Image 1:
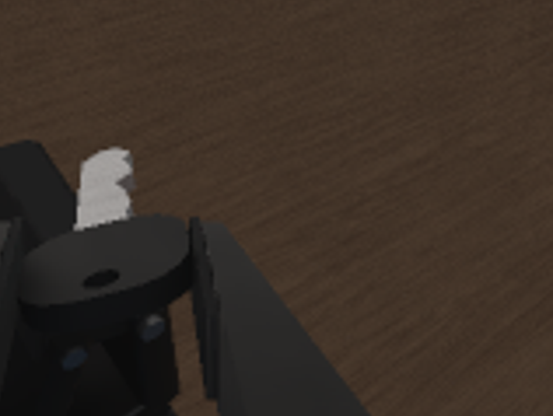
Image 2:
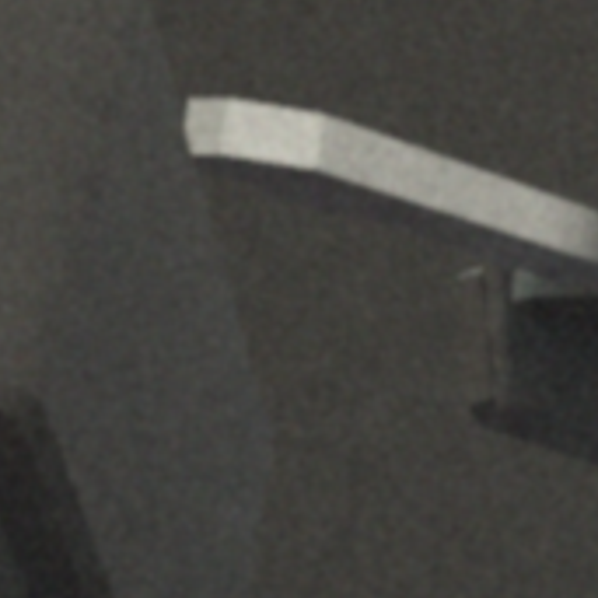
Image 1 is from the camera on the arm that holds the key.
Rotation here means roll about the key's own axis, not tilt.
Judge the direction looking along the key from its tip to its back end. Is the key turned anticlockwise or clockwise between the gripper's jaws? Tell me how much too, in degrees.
15 degrees clockwise
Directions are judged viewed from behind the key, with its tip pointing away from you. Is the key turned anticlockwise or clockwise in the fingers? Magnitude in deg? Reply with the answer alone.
15 degrees anticlockwise
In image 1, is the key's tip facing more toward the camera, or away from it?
Away
